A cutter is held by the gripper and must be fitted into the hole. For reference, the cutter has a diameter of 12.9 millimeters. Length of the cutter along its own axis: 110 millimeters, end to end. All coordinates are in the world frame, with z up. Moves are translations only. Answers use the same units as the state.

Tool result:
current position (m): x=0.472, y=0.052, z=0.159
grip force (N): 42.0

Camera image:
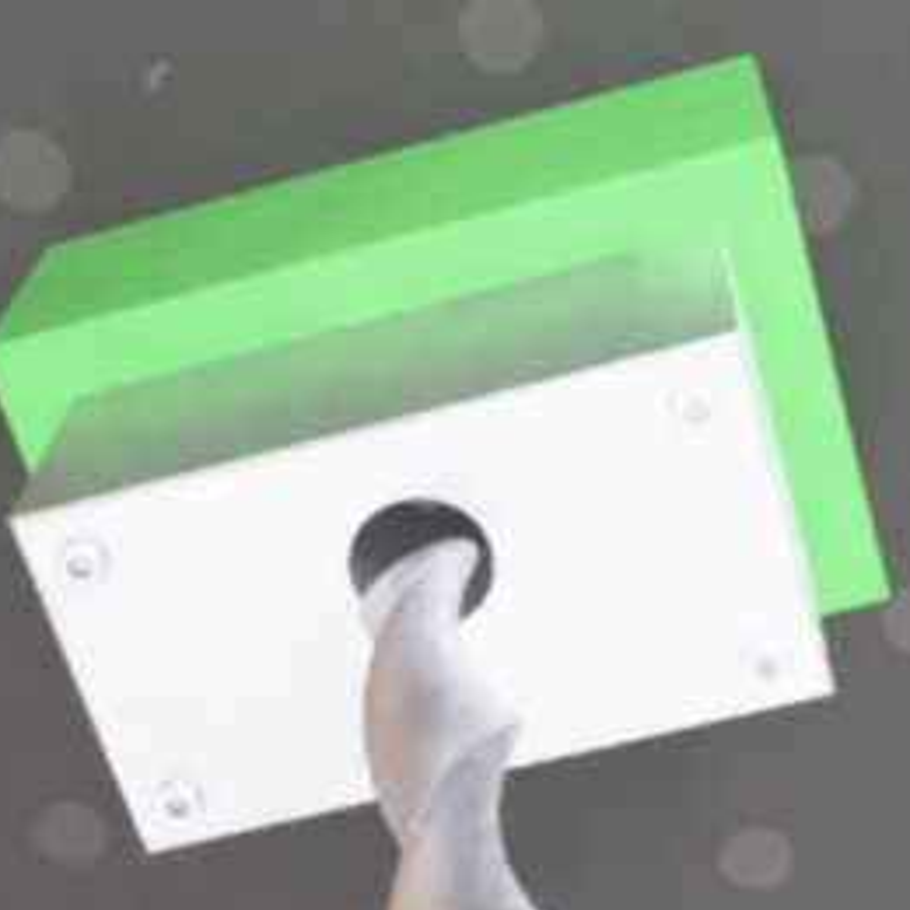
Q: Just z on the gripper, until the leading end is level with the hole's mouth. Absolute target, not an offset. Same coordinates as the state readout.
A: x=0.472, y=0.052, z=0.155
